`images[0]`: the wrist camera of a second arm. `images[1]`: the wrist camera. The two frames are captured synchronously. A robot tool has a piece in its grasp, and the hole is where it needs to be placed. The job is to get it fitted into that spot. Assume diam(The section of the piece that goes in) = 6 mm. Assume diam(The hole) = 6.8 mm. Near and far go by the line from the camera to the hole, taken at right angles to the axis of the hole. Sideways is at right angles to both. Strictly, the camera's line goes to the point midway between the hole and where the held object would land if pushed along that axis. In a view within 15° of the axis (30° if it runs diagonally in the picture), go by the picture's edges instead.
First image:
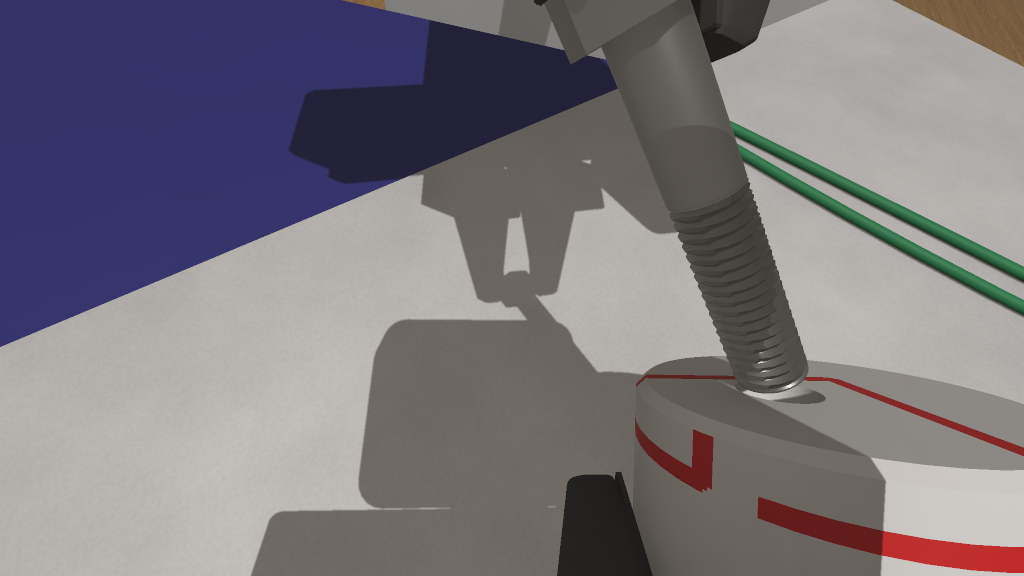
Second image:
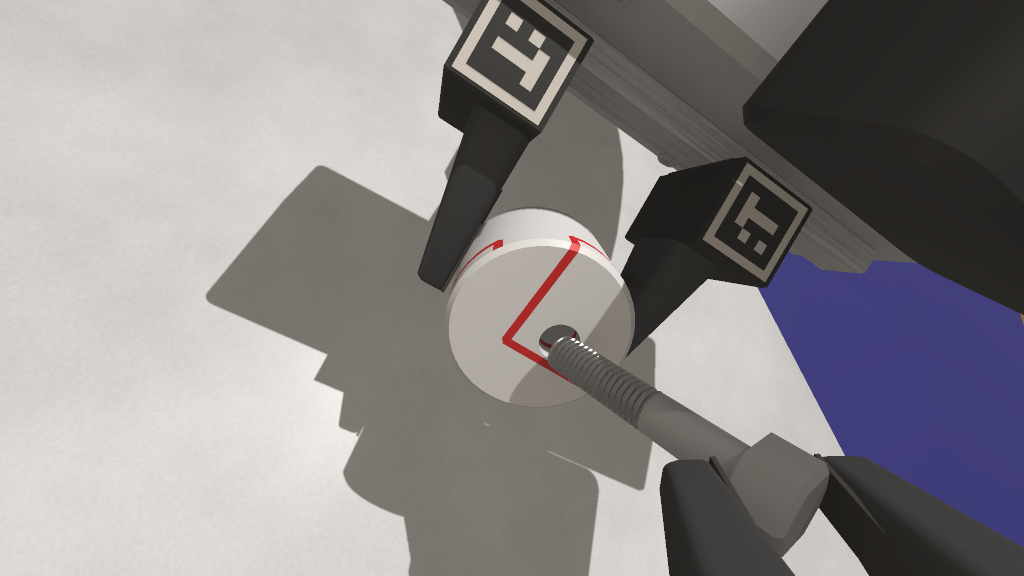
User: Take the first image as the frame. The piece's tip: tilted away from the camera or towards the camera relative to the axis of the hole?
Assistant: away
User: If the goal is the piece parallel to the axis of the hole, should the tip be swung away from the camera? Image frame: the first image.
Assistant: no
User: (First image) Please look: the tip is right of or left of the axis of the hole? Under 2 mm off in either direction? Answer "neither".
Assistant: neither
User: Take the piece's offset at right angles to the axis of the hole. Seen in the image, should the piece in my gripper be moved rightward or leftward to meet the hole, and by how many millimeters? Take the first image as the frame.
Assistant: Rightward, 0.6 mm
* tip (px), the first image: (770, 371)
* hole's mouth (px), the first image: (778, 391)
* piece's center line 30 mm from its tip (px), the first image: (644, 25)
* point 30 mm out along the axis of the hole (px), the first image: (794, 36)
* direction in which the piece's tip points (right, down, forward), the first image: [0.47, 0.81, 0.34]
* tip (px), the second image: (561, 352)
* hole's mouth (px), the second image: (559, 343)
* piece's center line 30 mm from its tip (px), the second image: (745, 474)
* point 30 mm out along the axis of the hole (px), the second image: (595, 497)
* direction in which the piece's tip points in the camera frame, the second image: [-0.58, -0.33, 0.75]
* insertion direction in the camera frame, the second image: [-0.02, -0.39, 0.92]
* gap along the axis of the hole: 1.6 mm
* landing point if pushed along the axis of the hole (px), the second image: (559, 346)
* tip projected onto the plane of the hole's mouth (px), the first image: (769, 389)
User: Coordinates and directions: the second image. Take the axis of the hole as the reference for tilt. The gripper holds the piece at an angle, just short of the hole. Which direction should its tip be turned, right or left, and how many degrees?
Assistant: Right, 33 degrees
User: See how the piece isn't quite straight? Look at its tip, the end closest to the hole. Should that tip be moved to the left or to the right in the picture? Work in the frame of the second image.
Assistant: Right
